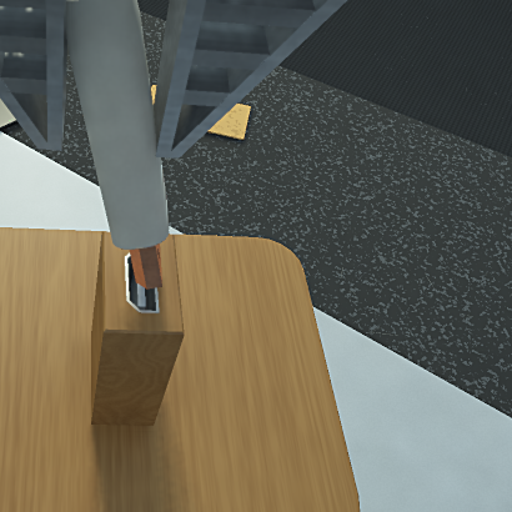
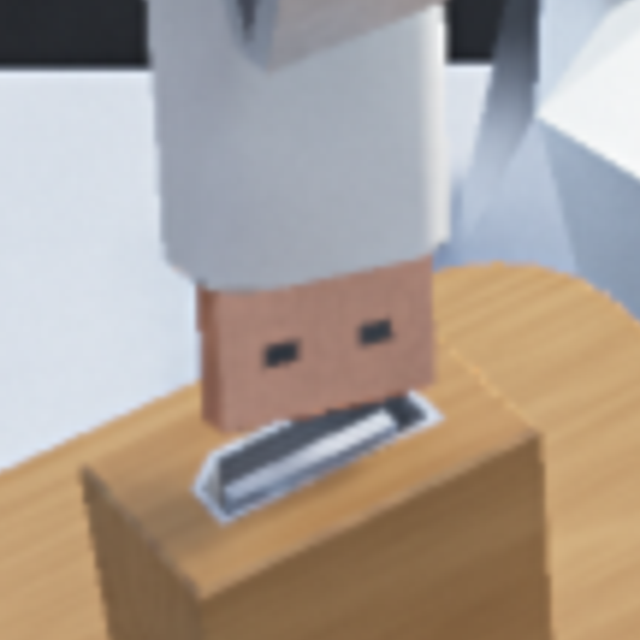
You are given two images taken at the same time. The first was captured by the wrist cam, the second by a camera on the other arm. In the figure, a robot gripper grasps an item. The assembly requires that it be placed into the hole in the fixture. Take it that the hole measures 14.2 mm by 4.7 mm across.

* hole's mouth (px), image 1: (141, 279)
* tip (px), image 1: (148, 264)
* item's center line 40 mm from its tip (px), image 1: (103, 21)
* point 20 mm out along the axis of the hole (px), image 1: (157, 196)
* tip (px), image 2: (312, 401)
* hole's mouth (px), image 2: (309, 445)
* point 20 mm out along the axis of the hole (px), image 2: (278, 174)
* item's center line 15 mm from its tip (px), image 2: (302, 153)
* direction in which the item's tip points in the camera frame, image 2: [0.03, 0.92, 0.39]
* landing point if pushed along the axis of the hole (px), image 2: (318, 451)
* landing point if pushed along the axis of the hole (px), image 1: (145, 278)
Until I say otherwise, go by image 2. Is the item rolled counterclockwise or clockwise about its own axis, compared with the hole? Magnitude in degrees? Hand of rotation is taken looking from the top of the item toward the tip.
clockwise, 2°
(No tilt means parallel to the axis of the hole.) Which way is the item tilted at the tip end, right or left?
Left
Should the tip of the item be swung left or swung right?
It should be swung right.
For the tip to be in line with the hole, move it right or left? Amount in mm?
left, 0.5 mm
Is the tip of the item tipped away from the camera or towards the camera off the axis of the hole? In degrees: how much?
towards, 20°
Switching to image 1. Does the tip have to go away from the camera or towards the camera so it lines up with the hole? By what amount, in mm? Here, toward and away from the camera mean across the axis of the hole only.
towards, 0.3 mm
